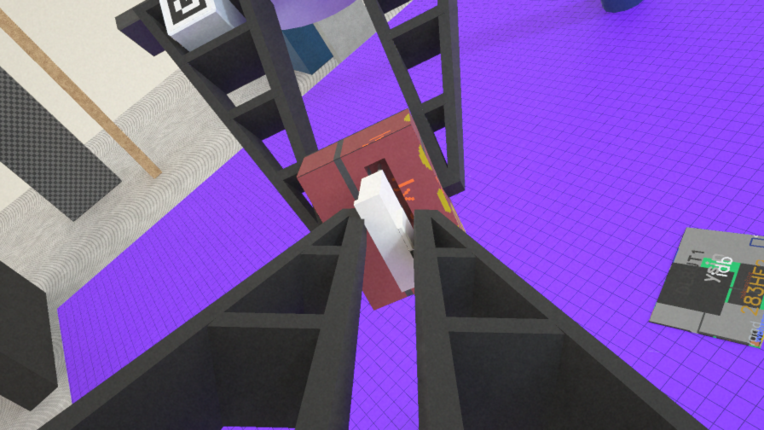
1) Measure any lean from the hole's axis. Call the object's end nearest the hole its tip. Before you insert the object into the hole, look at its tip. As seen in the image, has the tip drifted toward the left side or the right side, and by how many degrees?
The right side, 2 degrees

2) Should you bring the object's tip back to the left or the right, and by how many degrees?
The left, 2°

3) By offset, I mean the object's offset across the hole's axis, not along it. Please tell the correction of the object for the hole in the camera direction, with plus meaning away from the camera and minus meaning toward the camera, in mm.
+1.8 mm

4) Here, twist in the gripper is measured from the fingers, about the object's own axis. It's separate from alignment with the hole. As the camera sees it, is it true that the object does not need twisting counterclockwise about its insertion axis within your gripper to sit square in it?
Yes

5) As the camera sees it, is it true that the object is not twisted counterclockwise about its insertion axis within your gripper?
No
